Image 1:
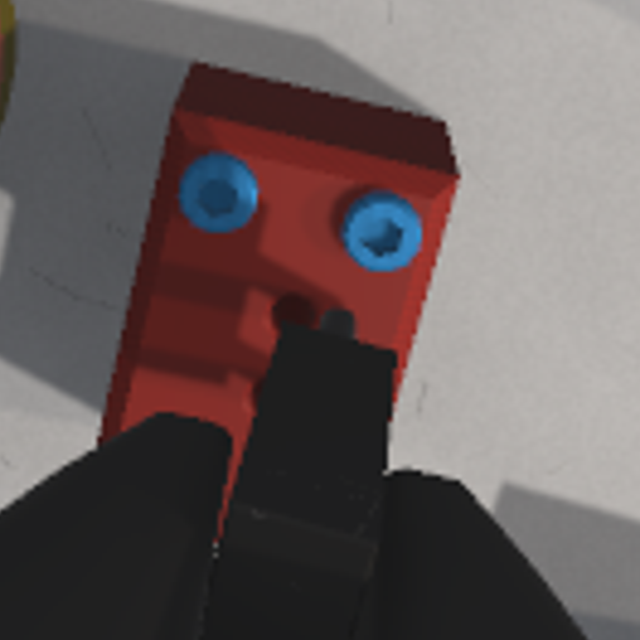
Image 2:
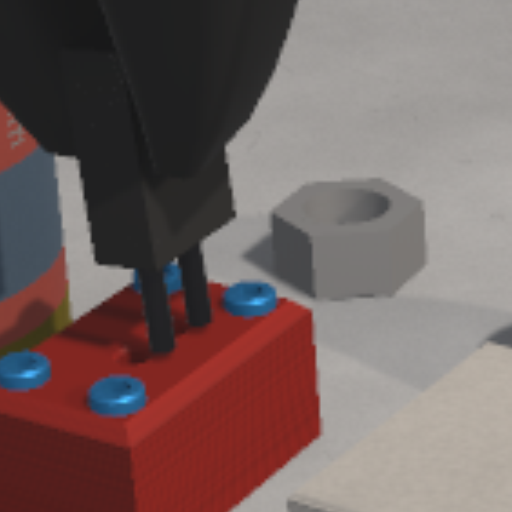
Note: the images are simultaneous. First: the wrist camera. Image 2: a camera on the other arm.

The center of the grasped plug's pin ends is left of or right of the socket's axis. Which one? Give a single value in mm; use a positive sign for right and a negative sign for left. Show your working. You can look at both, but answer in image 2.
Tip at [182, 334], socket at [151, 341]
Gap along the axis ≈ 1.3 mm
Pushed straight in, it lands at [183, 344]
Its miss has a component of 30.9 px right
Scale that way ≈ 8.22 px/mm
Offset = 30.9 / 8.22 = 3.8 mm
Final answer: 3.8

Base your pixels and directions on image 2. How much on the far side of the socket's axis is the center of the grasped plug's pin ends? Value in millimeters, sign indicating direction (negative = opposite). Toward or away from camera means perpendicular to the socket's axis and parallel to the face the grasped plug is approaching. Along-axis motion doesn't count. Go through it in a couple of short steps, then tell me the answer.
Image 2: tip at [182, 334], socket at [151, 341]
Image 1: tip at [327, 366], socket at [281, 359]
Let g be the gap along the axis, d the offset away from image 2's camera, and s the offset to the right in image 2
s ≈ 3.8 mm
In image 2 it looks 0.5 mm out along the axis: 0.9 g + 0.44 d = 0.5
In image 1 it looks 0.1 mm out along the axis: 0.43 g - 0.79 d - 0.44 s = 0.1
Solving: g = 1.3 mm, d = -1.5 mm
Final answer: -1.5

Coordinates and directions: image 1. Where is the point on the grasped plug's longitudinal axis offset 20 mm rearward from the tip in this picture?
[303, 483]

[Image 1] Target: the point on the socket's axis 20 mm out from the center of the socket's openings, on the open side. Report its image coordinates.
[270, 478]

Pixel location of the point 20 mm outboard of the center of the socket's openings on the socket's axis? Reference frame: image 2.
[137, 190]

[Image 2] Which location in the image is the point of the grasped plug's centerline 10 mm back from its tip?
[169, 258]

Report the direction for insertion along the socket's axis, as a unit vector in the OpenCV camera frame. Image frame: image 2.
[0.10, 0.95, 0.28]

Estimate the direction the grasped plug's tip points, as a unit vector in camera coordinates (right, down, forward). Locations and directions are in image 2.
[0.16, 0.96, 0.24]

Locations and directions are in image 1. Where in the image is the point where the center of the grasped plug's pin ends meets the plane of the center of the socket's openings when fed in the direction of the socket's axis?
[328, 359]

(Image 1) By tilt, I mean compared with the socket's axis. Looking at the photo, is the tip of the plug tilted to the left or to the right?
To the right.

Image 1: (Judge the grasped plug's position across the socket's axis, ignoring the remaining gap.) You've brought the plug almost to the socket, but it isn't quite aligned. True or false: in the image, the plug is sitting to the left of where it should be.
False

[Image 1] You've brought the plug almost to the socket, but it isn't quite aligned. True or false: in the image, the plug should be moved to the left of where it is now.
True
